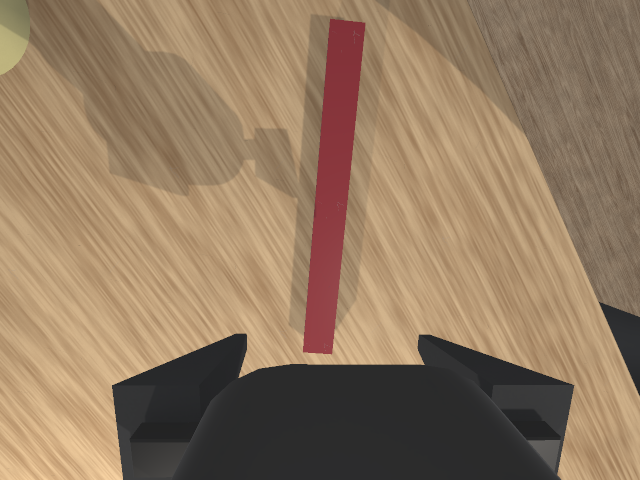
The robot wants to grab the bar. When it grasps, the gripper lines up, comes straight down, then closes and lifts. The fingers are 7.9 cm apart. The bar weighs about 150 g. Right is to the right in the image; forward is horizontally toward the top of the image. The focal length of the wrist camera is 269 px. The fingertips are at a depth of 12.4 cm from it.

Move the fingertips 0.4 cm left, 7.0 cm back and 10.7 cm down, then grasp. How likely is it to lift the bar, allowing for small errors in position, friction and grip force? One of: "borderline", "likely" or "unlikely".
borderline

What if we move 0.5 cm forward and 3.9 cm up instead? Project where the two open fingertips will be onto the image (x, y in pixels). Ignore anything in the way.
(216, 392) and (465, 392)

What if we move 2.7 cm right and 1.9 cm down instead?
(307, 320) and (454, 321)

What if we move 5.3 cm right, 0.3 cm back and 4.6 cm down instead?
(348, 304) and (471, 305)
